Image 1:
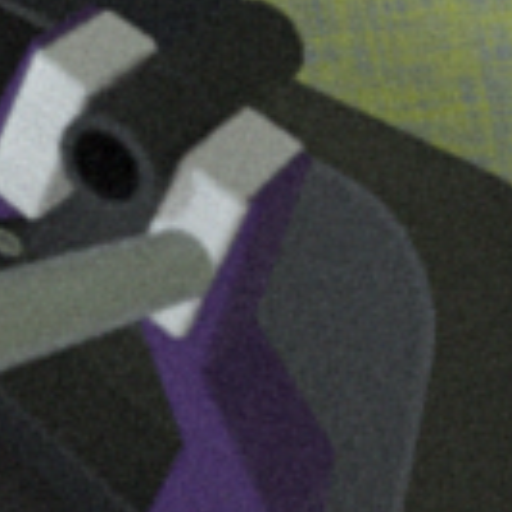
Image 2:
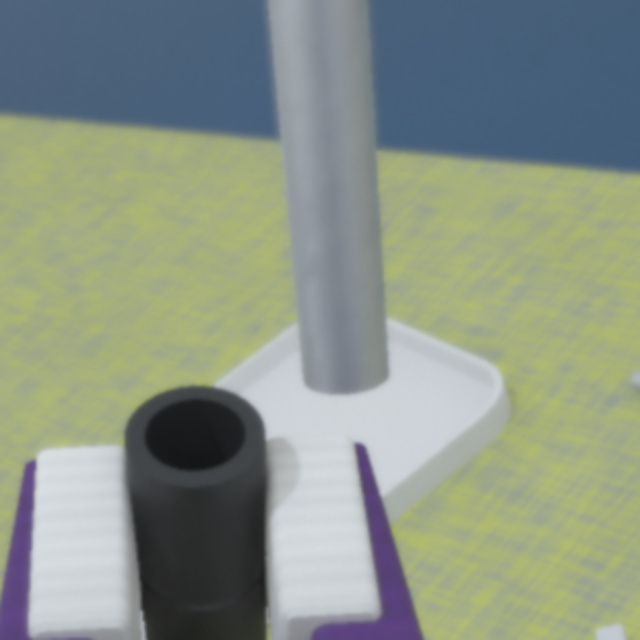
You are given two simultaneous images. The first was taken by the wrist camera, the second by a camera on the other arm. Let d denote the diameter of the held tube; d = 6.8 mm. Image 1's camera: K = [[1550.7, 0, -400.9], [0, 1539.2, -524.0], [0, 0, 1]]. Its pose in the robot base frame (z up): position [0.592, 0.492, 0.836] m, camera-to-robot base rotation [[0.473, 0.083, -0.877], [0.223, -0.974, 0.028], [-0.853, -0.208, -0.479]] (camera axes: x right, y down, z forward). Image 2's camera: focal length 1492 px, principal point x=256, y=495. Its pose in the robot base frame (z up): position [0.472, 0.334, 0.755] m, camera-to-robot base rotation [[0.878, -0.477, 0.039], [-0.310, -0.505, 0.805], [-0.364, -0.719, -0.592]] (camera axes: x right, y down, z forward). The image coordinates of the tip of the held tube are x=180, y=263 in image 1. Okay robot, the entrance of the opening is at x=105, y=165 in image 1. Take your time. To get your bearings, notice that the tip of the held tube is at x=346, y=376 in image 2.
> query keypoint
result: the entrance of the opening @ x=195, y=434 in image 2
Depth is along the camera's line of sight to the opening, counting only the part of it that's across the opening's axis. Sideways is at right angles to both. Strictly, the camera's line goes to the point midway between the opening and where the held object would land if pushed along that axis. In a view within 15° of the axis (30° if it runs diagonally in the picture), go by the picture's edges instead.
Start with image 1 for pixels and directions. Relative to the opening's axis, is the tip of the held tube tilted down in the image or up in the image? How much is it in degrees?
9.3° down

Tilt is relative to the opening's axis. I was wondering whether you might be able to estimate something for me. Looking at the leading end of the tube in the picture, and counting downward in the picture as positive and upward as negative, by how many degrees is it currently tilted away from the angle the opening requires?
+9.3°

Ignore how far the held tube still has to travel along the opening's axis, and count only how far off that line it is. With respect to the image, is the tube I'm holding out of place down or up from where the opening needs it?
down

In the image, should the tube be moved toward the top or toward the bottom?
Top

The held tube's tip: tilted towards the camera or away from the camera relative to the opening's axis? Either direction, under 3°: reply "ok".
away

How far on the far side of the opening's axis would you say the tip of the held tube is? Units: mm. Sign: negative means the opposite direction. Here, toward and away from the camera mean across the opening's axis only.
-3.5
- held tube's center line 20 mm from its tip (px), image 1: x=101, y=288
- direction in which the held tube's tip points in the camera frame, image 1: [0.64, 0.26, 0.72]
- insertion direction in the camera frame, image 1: [0.71, -0.08, 0.70]
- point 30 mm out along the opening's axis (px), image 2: x=177, y=111
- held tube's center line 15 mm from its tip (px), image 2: x=332, y=188
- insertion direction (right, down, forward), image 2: [0.01, 0.67, 0.74]
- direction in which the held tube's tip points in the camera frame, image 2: [0.10, 0.87, 0.48]
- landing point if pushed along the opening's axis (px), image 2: x=343, y=426
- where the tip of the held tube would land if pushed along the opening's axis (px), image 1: x=203, y=241

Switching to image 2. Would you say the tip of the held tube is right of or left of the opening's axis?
right

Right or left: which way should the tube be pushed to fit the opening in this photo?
It should be pushed to the left.

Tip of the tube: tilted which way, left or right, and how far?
5.2° to the right

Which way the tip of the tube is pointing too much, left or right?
It points too much to the right.
